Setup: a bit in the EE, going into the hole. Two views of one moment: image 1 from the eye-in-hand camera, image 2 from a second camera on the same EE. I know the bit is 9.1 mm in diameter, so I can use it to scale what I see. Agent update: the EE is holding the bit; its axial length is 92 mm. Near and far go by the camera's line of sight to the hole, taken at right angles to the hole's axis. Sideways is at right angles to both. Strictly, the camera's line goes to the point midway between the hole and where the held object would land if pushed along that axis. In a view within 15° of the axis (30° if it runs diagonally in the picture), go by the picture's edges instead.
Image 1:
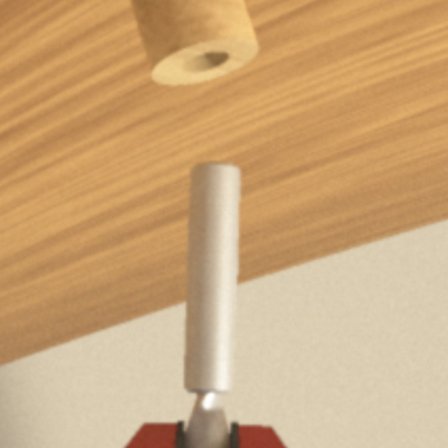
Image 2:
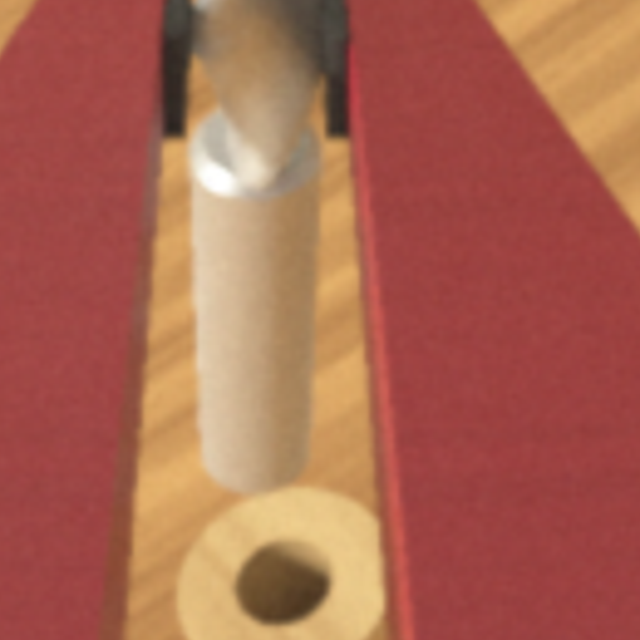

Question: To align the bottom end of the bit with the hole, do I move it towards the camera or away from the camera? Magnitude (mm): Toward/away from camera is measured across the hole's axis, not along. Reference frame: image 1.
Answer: towards, 2 mm
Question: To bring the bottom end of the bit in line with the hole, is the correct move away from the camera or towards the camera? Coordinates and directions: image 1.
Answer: towards
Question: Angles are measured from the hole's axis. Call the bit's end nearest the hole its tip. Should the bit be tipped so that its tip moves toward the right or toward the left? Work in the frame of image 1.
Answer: Its tip should move toward the left.
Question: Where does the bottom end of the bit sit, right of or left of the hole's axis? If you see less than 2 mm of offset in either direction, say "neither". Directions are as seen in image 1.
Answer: left
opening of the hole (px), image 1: (205, 62)
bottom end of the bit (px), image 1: (215, 165)
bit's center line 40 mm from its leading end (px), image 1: (208, 385)
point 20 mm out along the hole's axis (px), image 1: (234, 161)
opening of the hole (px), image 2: (283, 581)
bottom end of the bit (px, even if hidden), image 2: (255, 455)
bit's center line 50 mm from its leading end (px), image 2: (255, 55)
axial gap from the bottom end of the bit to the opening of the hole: 19 mm
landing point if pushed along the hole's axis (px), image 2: (318, 555)
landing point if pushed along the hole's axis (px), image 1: (187, 71)
